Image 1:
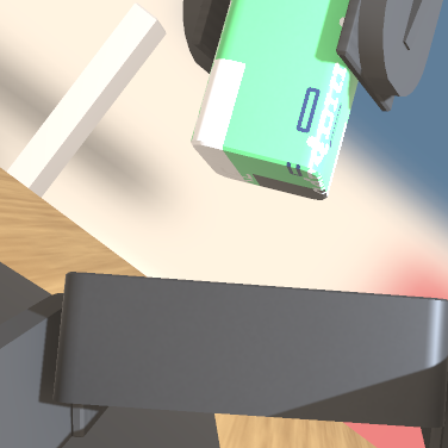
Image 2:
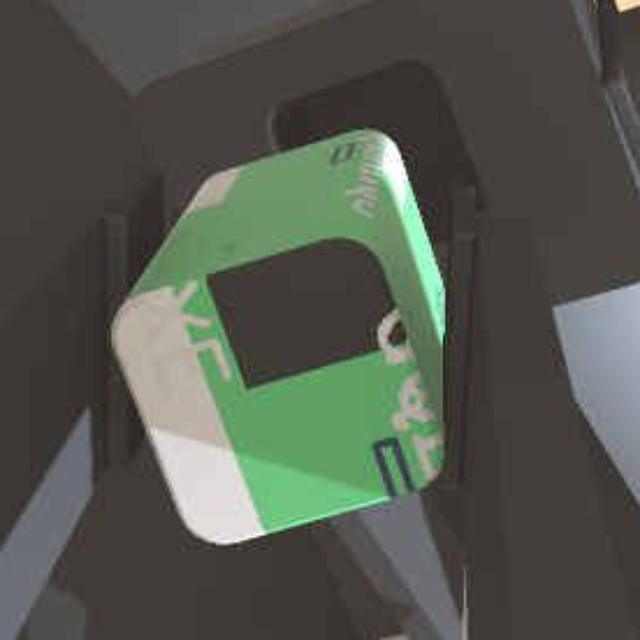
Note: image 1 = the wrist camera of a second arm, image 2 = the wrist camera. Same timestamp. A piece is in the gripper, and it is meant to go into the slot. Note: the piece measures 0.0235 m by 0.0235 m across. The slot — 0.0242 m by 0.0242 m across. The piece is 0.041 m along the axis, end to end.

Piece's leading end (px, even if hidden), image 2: (322, 246)
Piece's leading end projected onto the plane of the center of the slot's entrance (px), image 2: (365, 183)
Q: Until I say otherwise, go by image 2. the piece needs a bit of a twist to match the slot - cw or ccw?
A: ccw
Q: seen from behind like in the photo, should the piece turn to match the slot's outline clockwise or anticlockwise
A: anticlockwise
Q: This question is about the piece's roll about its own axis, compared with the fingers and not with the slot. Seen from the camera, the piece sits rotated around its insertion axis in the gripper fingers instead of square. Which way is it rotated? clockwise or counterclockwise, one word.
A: counterclockwise
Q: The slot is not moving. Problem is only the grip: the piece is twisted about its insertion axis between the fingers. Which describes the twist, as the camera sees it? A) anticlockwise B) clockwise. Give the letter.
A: A
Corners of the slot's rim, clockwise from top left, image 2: (256, 111), (429, 51), (497, 227), (327, 278)
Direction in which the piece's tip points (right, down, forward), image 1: [-0.25, 0.96, -0.08]
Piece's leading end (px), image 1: (262, 174)
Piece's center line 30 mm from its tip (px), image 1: (304, 22)
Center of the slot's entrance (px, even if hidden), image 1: (265, 294)
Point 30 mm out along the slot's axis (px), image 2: (315, 258)
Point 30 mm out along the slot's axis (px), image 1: (277, 134)
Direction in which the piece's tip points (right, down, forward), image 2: [0.02, -0.23, 0.97]
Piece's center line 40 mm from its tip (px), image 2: (279, 394)
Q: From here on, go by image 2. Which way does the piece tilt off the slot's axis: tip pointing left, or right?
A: Left
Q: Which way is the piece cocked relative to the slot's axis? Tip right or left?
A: Left
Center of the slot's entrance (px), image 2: (376, 169)
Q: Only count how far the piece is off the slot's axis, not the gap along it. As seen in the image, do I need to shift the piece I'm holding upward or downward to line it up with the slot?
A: upward
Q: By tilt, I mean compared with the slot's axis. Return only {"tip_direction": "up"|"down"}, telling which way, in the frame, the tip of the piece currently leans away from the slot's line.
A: {"tip_direction": "down"}
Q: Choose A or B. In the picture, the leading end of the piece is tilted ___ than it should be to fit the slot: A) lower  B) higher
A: A
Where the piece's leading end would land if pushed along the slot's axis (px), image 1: (252, 292)
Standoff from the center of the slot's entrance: 21.9 mm
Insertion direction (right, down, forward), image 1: [-0.07, 0.99, -0.07]
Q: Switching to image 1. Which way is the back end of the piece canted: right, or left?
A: It's canted right.
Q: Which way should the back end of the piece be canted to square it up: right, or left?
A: It should be canted left.
